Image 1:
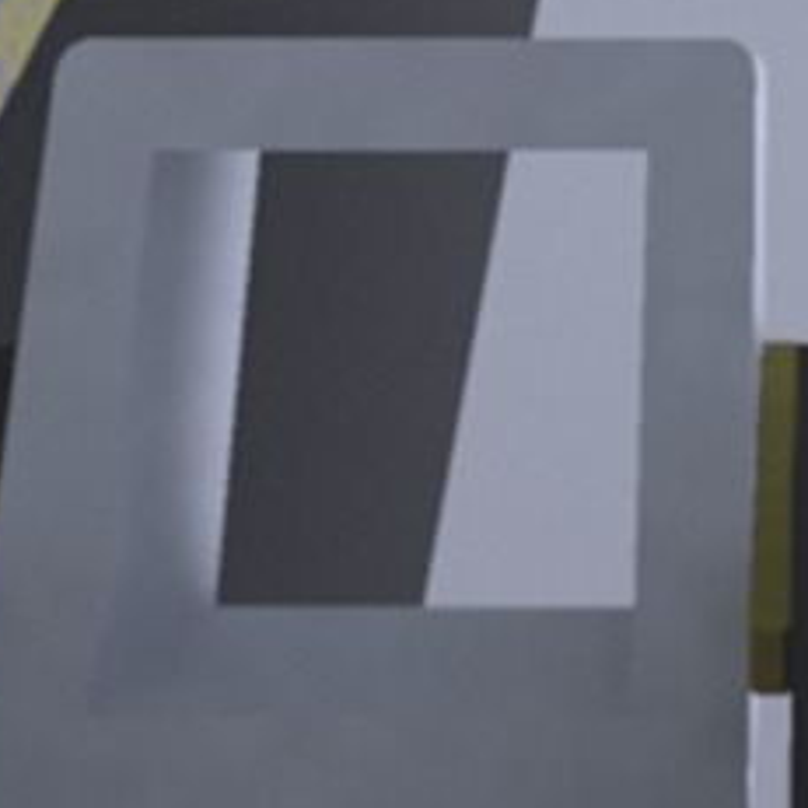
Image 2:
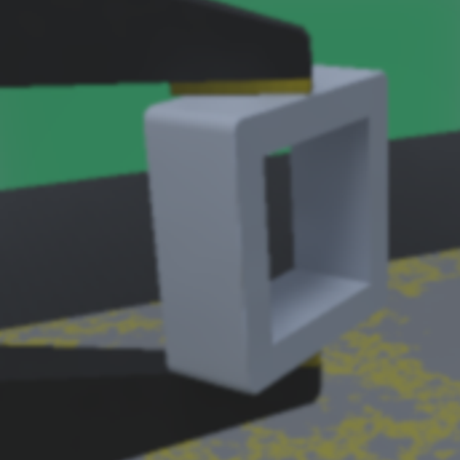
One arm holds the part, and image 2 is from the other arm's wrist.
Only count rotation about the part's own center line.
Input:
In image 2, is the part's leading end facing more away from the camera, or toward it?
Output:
Toward

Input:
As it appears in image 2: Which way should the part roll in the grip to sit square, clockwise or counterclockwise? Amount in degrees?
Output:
0.0°

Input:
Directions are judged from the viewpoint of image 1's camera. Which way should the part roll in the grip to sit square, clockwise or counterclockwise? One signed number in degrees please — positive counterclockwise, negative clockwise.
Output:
0.0
